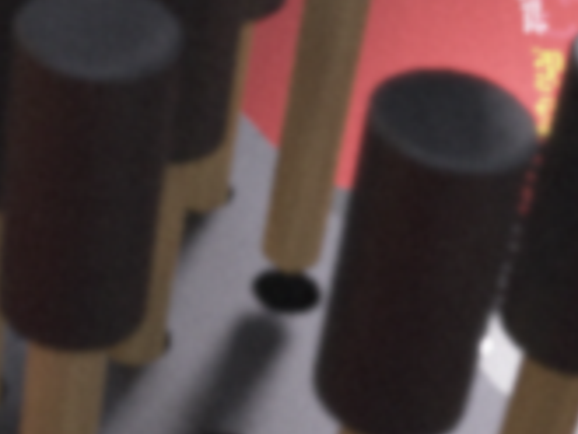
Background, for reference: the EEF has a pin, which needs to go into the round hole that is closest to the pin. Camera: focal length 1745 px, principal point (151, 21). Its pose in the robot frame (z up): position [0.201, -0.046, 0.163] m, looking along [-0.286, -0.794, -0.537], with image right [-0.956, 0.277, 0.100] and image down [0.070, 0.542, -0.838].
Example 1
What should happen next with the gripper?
It's lined up and straight, so push it straight in.

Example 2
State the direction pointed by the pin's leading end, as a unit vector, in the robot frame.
[0.00, 0.00, -1.00]

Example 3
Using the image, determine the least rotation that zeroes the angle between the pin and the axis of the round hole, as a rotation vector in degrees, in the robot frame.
[0, 0, 0]

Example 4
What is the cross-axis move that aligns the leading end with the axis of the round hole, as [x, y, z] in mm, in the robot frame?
[-0.5, -0.2, 0.0]

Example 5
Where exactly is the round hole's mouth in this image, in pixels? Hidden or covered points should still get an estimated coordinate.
(286, 290)

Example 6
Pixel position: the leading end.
(290, 251)

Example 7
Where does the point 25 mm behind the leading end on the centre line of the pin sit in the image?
(330, 39)

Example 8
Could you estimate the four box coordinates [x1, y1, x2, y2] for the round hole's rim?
[250, 266, 323, 315]

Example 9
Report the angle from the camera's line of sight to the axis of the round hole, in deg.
49.5°

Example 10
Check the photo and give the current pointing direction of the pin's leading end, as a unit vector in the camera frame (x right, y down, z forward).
[-0.10, 0.84, 0.54]

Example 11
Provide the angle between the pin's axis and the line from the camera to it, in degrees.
50.8°

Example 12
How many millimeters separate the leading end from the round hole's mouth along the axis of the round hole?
5.4 mm

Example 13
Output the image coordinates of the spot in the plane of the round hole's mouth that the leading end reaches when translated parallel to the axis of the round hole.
(283, 292)
